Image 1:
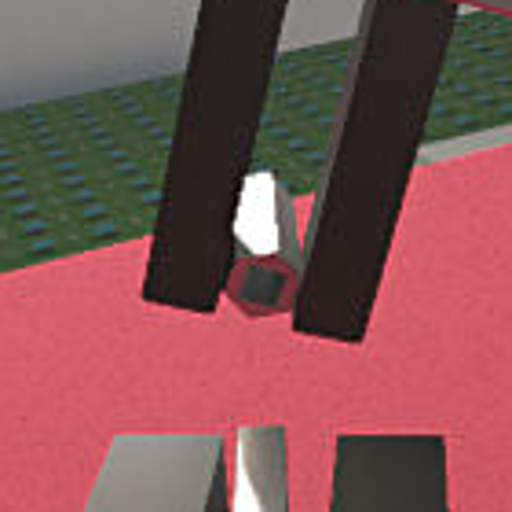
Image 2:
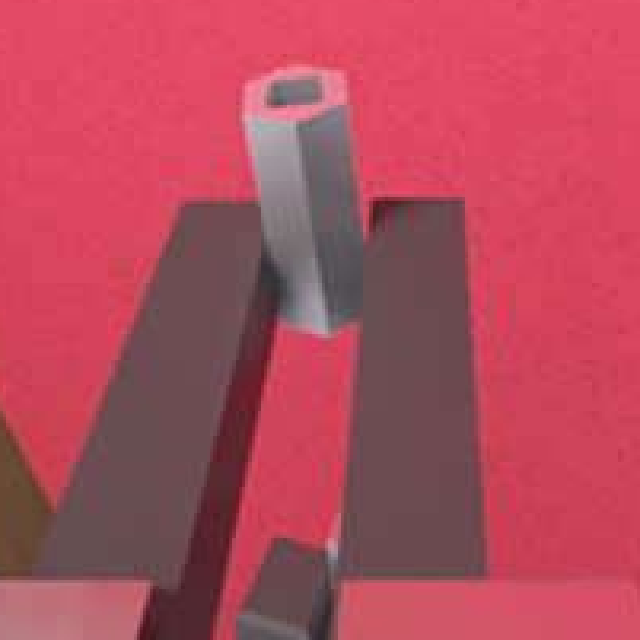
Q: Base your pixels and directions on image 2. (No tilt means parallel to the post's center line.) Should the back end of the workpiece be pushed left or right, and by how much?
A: Right, 2°
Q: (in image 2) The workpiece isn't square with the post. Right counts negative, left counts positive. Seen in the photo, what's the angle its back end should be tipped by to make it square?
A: -2°
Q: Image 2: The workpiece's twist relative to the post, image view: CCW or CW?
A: CCW
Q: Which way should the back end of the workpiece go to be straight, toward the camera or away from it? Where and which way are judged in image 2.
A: Away from the camera, by 2°.
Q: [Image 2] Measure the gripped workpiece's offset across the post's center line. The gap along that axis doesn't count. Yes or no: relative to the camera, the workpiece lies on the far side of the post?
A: No
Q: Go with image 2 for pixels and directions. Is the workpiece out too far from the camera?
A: No
